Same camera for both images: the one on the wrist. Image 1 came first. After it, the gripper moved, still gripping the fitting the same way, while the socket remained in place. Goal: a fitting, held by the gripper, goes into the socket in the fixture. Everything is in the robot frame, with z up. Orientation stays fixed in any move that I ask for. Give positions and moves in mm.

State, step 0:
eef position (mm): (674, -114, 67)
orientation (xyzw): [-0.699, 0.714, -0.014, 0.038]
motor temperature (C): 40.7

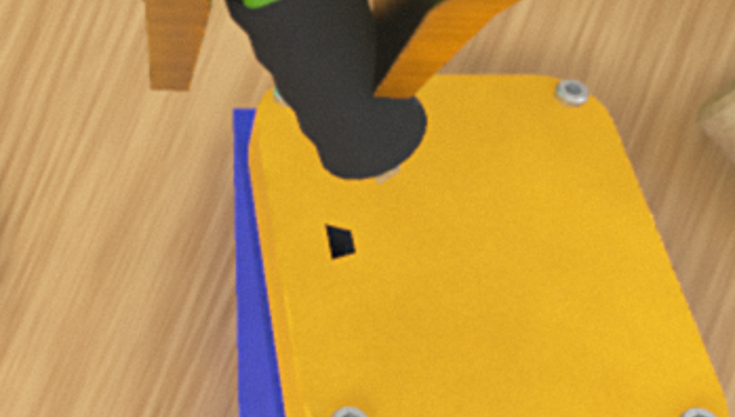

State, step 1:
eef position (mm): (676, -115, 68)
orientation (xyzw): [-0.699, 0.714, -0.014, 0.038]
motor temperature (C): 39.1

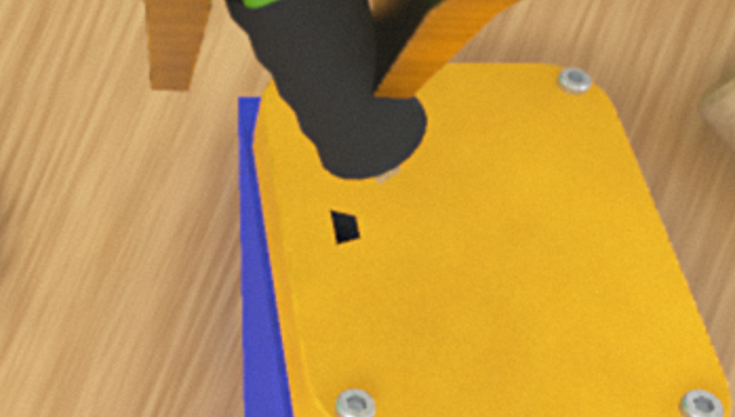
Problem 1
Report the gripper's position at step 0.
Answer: (674, -114, 67)
